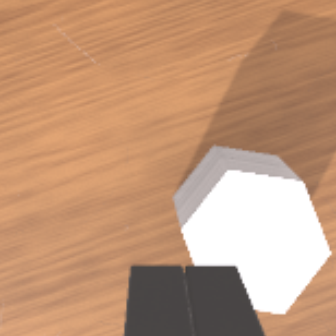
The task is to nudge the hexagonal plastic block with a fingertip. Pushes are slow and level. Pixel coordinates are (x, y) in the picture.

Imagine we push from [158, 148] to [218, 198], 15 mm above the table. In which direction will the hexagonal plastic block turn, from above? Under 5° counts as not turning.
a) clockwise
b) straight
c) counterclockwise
b
